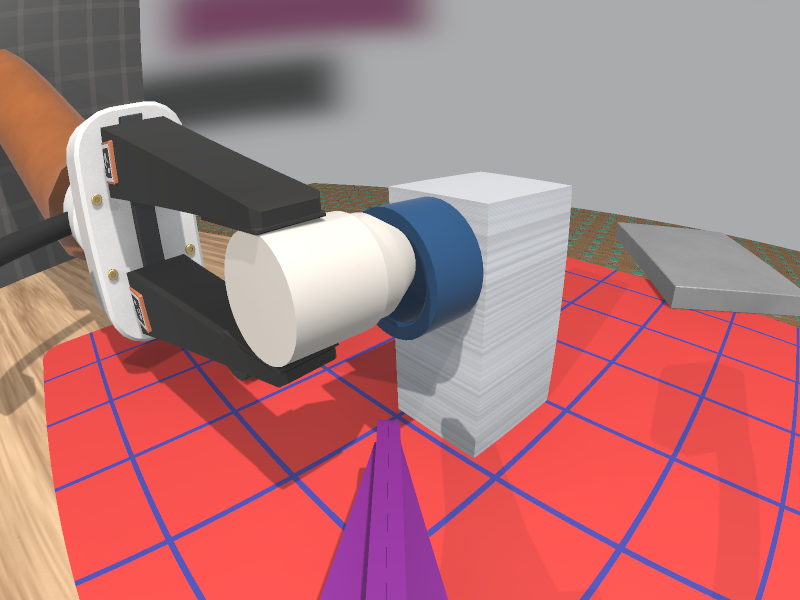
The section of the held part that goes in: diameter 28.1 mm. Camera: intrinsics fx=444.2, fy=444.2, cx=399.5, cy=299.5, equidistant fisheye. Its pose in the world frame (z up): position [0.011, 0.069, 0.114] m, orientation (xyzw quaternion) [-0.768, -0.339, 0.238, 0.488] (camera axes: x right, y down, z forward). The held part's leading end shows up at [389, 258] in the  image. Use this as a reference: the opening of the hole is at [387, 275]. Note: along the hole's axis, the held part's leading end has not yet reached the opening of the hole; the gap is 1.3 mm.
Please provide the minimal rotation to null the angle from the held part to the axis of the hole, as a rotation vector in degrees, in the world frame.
[3, 0, -6]
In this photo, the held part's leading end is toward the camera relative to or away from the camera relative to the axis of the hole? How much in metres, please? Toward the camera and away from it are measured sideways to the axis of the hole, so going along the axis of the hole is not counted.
Toward, 0.0050 m
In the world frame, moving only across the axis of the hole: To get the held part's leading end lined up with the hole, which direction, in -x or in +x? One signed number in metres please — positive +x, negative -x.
-0.0028
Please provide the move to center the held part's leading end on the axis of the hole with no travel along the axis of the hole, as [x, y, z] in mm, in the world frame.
[-2.8, 0.0, -5.8]
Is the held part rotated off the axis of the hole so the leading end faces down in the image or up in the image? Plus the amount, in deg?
0°
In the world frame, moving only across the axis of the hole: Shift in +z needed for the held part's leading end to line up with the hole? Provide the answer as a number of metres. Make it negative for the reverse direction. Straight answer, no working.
-0.0058
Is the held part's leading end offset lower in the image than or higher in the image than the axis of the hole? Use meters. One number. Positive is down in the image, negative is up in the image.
-0.0041
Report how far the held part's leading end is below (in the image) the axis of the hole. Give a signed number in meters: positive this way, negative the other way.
-0.0041
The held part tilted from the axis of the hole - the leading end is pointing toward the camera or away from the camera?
Away
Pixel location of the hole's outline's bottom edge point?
[403, 323]
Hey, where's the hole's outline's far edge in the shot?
[361, 282]
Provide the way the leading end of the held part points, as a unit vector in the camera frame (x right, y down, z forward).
[0.68, -0.27, 0.68]
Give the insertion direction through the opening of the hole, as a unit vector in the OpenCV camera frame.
[0.75, -0.29, 0.59]
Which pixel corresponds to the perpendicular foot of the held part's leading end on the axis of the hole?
[384, 276]
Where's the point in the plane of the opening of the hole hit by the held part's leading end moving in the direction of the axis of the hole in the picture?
[393, 257]
